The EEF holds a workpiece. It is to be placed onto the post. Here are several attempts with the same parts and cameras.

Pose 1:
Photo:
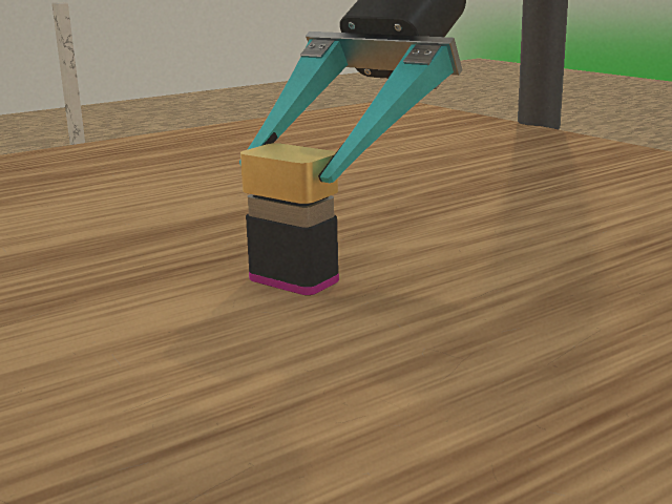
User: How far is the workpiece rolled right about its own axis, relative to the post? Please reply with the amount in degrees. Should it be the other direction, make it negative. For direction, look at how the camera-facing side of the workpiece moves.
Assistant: 0.0
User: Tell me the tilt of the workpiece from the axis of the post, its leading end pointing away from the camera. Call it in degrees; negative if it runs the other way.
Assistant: 0.0
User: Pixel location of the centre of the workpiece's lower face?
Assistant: [290, 191]

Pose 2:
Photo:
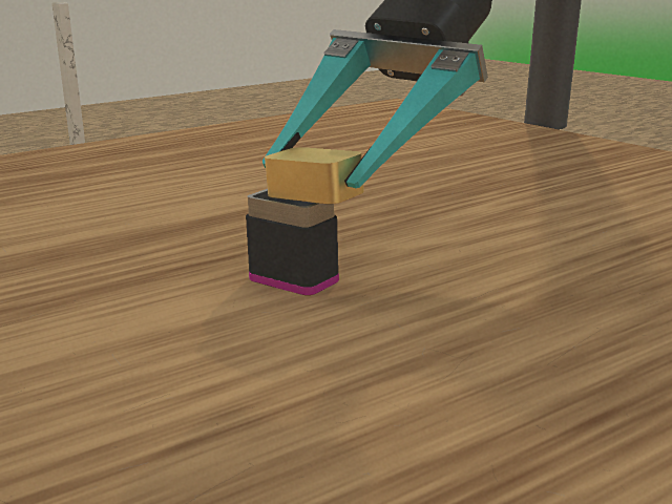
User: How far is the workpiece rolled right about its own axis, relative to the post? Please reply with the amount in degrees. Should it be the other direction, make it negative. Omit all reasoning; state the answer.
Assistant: 0.3
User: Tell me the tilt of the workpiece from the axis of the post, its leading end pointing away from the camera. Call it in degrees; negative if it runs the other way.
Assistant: -1.9
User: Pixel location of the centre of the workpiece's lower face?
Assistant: [315, 194]

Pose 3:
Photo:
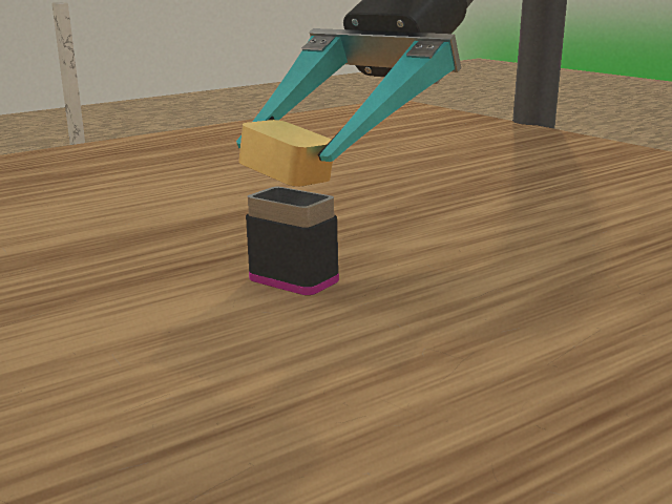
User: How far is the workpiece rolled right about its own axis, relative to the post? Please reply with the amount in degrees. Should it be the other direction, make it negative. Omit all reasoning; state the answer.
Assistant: -6.4
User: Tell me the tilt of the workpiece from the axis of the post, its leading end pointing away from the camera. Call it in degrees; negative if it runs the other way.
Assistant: 3.3
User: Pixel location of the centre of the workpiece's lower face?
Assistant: [284, 170]

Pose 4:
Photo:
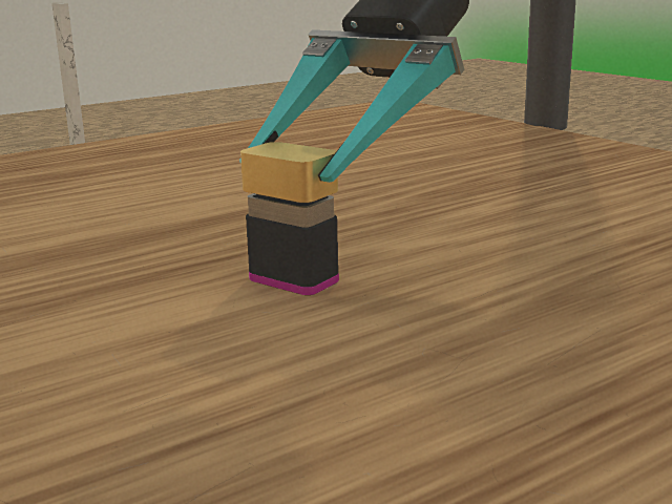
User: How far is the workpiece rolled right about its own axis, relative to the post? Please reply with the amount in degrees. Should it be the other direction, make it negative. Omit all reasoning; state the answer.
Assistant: 0.0
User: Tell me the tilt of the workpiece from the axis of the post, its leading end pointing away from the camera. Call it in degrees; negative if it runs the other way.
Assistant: 0.2
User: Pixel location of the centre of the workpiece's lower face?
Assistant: [290, 190]

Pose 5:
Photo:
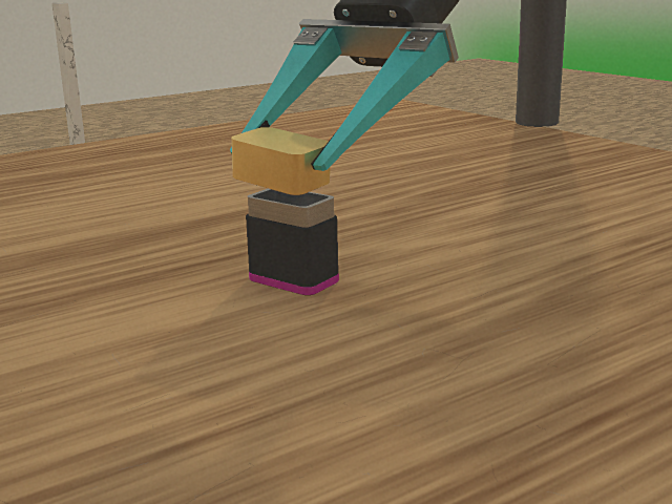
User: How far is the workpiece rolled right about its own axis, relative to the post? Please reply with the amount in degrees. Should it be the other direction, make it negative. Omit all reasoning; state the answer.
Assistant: 0.0
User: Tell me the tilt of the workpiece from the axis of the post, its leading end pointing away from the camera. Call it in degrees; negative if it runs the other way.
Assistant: 4.4
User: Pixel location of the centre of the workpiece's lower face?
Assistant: [280, 179]

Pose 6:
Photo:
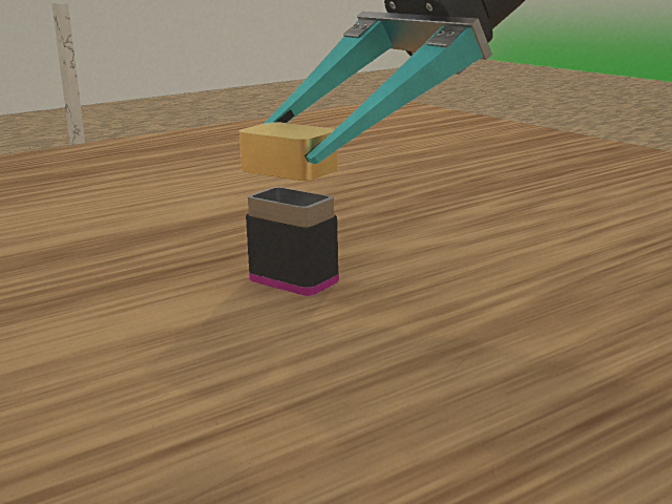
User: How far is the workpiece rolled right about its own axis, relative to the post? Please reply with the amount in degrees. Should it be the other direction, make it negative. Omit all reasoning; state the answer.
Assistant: 0.0
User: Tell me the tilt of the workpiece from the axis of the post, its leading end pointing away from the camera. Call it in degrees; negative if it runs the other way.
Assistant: -0.3
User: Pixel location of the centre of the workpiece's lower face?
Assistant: [289, 169]

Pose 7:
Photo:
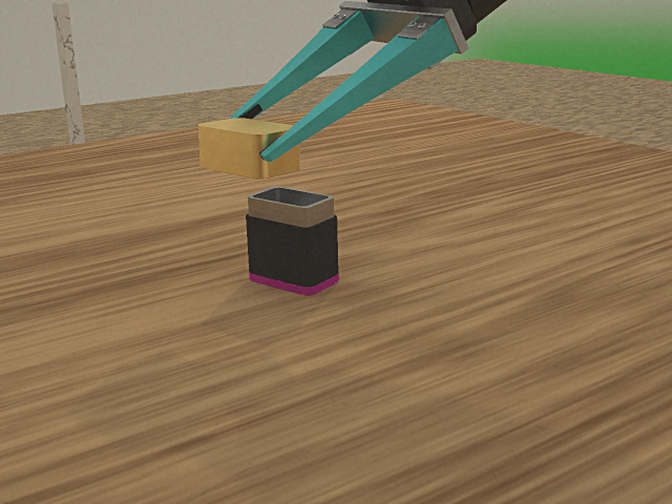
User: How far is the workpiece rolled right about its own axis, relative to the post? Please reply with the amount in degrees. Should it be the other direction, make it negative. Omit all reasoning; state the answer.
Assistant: -4.5
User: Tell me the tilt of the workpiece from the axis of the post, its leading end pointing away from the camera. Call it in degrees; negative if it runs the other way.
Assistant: -1.5
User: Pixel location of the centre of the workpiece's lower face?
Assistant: [249, 168]

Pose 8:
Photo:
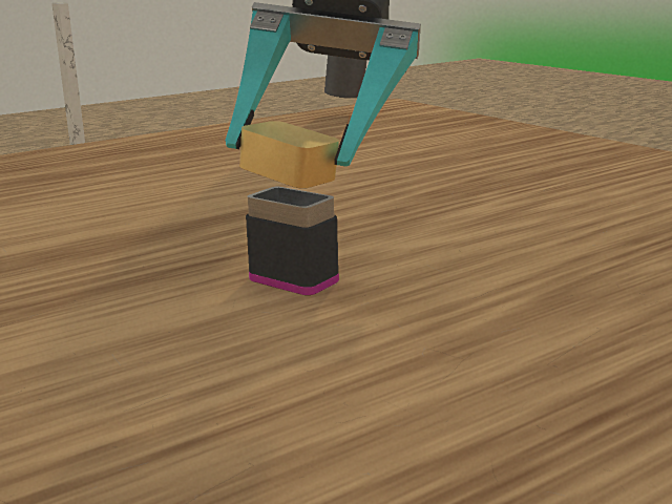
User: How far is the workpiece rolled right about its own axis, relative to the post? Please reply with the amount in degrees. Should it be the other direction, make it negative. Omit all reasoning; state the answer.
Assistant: -2.7
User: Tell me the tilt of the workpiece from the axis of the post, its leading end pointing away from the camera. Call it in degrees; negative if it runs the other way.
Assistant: 3.2
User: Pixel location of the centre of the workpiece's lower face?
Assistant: [286, 172]
